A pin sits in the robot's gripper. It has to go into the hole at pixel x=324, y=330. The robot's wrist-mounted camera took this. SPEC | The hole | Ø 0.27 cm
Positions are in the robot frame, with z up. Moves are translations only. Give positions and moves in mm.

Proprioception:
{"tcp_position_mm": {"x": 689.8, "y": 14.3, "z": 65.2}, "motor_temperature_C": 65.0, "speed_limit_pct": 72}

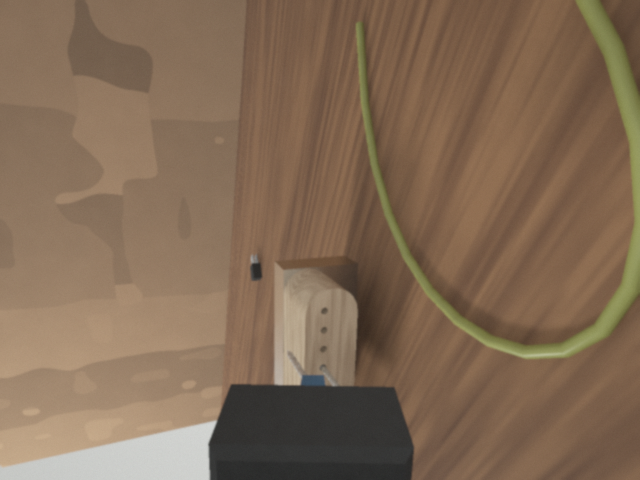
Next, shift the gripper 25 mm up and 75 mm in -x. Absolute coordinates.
{"x": 614.8, "y": 14.3, "z": 90.2}
